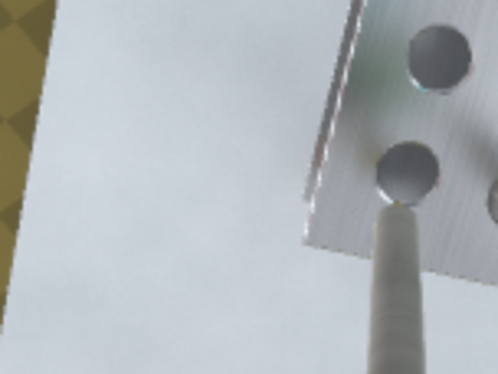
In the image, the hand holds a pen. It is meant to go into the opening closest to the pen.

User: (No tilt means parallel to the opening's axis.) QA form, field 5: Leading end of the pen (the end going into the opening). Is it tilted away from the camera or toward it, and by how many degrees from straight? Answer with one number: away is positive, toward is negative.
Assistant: -2°
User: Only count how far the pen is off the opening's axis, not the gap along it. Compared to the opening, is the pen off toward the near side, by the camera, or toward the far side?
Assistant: Toward the far side, 1.5 mm.
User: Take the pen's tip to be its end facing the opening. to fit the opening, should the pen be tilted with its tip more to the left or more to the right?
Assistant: left
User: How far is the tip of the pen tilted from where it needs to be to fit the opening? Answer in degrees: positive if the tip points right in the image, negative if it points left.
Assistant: +6°
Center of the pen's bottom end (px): (396, 202)
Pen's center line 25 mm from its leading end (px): (396, 265)
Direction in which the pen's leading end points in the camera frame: [0.00, -0.35, 0.94]
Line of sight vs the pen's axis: 23°
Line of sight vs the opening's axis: 18°
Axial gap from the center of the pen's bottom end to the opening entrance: 8.4 mm
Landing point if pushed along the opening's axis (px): (392, 188)
